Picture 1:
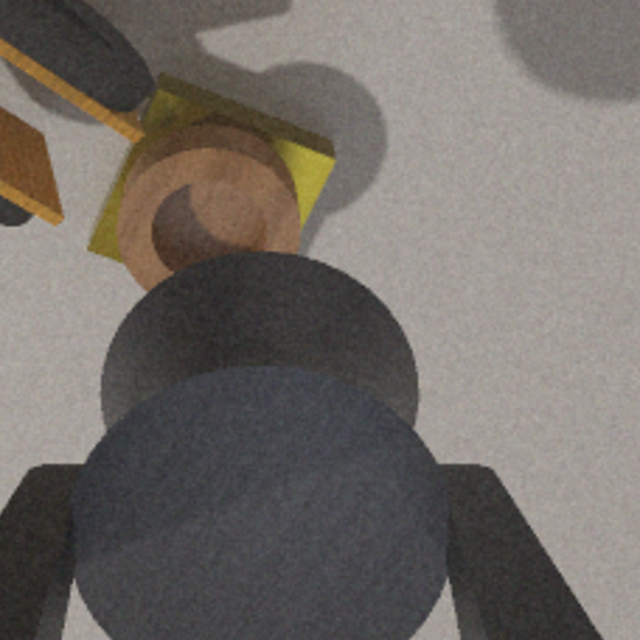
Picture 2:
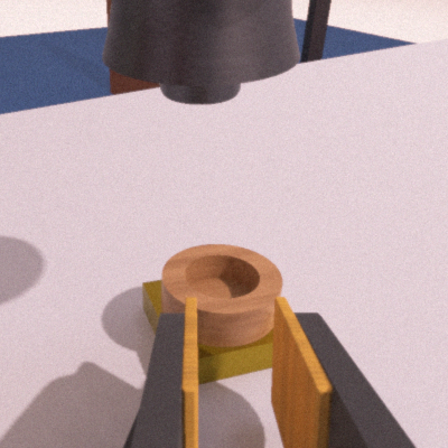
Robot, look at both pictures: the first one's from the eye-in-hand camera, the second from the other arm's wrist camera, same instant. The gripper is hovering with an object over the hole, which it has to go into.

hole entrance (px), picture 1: (209, 232)
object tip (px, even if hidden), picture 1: (259, 366)
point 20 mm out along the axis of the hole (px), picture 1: (206, 301)
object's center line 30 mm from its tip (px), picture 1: (260, 528)
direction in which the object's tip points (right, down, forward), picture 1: [0.00, -0.26, 0.97]
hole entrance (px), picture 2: (222, 275)
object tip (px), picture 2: (200, 91)
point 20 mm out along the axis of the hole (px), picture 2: (228, 196)
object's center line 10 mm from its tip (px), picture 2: (200, 35)
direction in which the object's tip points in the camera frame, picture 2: [0.01, 0.79, 0.61]
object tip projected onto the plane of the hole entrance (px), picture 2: (192, 268)
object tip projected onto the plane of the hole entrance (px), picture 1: (253, 213)
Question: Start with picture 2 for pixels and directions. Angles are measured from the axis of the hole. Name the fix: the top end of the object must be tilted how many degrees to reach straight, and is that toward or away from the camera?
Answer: 4 degrees away from the camera
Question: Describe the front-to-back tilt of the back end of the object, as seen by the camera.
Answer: Leaning toward the camera
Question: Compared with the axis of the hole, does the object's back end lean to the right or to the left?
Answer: left
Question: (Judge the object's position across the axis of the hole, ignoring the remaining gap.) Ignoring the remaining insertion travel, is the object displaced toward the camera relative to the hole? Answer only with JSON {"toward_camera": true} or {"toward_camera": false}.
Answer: {"toward_camera": false}
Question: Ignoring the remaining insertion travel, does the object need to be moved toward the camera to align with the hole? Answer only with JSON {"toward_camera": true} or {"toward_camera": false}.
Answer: {"toward_camera": true}
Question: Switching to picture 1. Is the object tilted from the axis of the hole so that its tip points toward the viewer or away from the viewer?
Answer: away
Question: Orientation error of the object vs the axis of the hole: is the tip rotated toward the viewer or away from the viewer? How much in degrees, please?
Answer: away, 4 deg
